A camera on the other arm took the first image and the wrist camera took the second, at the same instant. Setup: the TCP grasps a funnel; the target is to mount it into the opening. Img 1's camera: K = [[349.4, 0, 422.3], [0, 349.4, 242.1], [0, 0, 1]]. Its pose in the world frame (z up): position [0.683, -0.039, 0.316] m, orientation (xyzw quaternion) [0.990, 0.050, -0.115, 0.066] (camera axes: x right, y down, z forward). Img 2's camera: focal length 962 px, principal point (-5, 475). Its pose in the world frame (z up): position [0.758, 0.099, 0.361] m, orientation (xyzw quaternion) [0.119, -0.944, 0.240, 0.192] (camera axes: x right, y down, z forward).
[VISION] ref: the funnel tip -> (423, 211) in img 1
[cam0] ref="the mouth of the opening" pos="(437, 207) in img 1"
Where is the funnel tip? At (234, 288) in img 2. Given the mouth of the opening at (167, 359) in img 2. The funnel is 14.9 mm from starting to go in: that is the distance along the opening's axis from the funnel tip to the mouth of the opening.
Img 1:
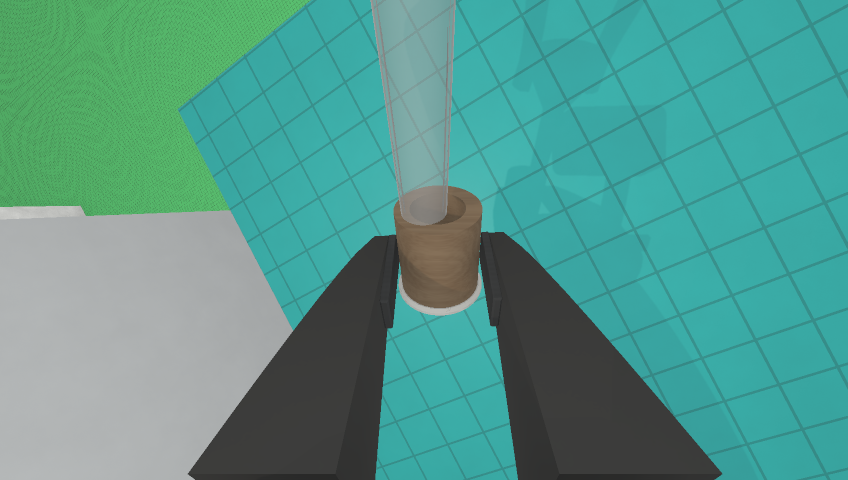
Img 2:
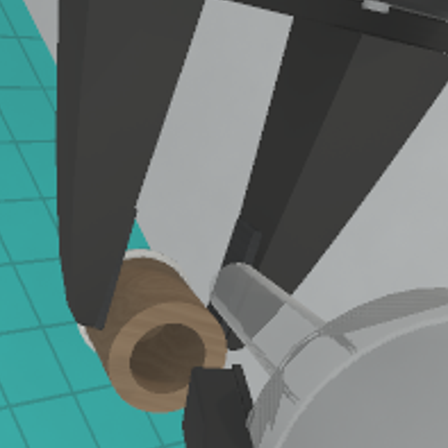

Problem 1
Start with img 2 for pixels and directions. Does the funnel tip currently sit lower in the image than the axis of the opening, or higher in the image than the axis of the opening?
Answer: Higher
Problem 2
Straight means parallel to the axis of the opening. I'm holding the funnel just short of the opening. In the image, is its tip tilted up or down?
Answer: Down
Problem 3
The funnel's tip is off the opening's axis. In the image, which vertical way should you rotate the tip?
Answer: Up
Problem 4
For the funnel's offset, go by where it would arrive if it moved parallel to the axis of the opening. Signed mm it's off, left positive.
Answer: -8 mm
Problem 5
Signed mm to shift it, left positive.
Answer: 8 mm
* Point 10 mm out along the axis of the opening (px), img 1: (436, 180)
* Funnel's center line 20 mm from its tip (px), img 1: (419, 131)
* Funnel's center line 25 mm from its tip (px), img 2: (277, 329)
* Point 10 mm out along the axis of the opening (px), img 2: (179, 377)
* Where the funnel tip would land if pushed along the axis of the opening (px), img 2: (213, 265)
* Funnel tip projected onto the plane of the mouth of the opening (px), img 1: (426, 257)
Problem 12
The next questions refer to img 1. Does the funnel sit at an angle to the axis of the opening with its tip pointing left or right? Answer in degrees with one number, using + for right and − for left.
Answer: 0
